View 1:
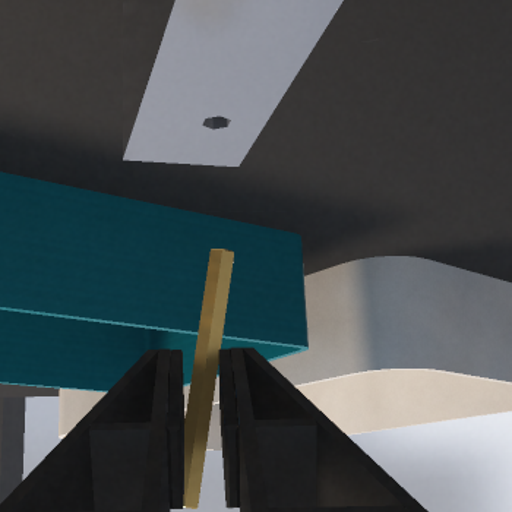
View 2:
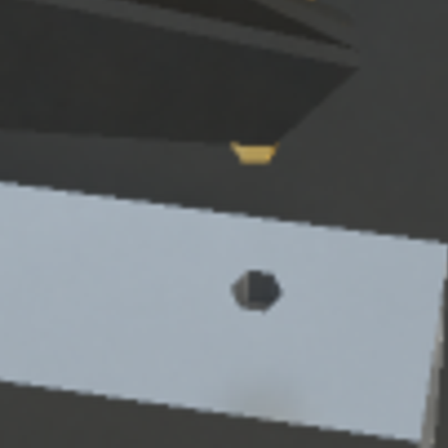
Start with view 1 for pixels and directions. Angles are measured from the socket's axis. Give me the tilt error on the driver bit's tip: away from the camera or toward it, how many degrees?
Toward the camera, 6.0°
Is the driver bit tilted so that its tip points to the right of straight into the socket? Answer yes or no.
yes
